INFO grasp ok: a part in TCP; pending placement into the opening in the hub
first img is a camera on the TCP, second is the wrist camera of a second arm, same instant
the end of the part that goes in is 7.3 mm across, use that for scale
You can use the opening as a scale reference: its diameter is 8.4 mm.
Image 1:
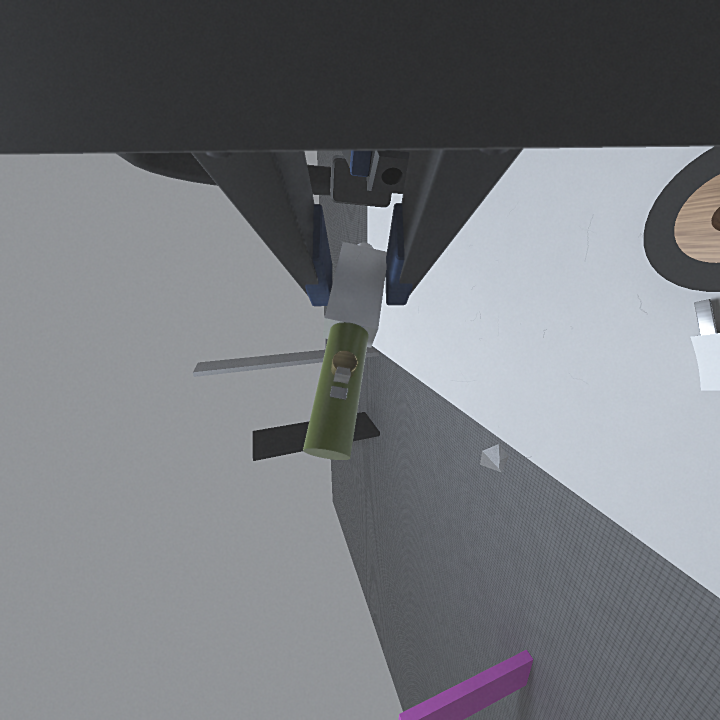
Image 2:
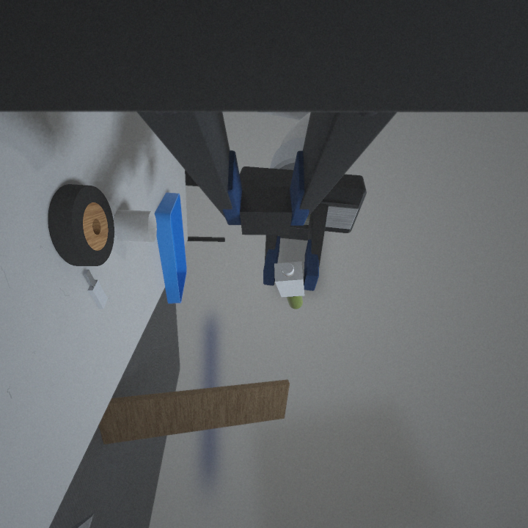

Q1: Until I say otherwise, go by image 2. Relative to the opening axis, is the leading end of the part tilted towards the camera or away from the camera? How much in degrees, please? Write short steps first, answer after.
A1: Leading end at (287, 268)
50 mm back along its center line: (293, 292)
If it were straight, that would be at (282, 306)
The difference has a component of 13.4 px away from the camera
At about 1.1 px/mm, that's 13.4 / 1.1 = 12.2 mm
Its back end leans asin(12.2 / 50) = 14° that way, so its leading end points towards the camera
So: towards, 14°

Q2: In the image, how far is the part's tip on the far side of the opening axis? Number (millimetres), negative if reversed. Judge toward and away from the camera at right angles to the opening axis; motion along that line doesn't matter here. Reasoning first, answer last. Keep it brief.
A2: Leading end at (287, 268), opening at (272, 223)
Gap along the axis ≈ 28.1 mm
Pushed straight in, it lands at (292, 235)
Its miss has a component of 9.9 px towards the camera
Scale that way ≈ 1.32 px/mm
Offset = 9.9 / 1.32 = 7.5 mm
So: -7.5
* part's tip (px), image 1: (364, 249)
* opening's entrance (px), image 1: (392, 176)
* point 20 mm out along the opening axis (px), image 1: (393, 219)
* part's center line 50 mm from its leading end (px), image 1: (344, 358)
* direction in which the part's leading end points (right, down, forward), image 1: [0.14, -0.87, 0.47]
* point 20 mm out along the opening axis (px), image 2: (271, 248)
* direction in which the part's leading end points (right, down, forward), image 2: [-0.19, -0.41, -0.89]
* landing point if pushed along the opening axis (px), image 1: (363, 190)
